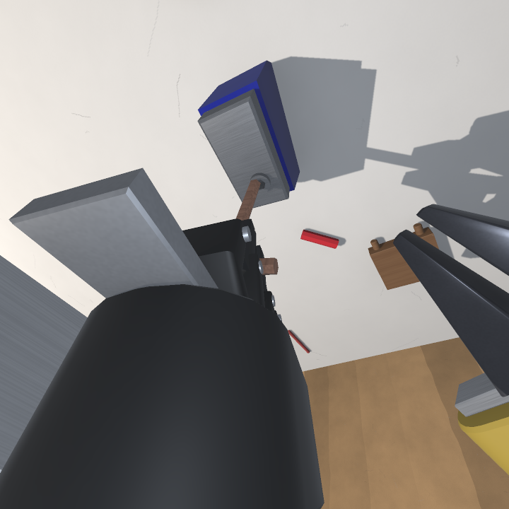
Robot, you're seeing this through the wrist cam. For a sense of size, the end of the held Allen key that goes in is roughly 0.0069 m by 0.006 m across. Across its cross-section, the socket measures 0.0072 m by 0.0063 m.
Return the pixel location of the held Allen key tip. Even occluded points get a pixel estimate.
(255, 183)
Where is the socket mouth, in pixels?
(259, 184)
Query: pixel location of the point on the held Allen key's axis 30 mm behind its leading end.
(243, 216)
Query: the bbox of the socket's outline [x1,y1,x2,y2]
[254, 179, 265, 189]
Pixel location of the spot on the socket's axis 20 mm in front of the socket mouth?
(255, 205)
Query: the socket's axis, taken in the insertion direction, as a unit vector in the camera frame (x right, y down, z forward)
[0.14, -0.75, 0.65]
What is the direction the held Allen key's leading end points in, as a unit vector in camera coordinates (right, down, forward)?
[0.20, -0.75, 0.63]
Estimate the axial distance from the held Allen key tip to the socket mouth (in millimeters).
1 mm
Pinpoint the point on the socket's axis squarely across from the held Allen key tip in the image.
(259, 185)
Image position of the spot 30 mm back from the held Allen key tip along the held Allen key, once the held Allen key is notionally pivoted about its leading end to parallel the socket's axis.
(247, 216)
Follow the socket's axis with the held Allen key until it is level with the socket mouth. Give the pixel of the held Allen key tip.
(255, 182)
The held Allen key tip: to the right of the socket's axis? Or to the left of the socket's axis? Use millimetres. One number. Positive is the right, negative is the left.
-3
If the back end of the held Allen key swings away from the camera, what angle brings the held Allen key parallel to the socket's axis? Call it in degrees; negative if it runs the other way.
-1.1
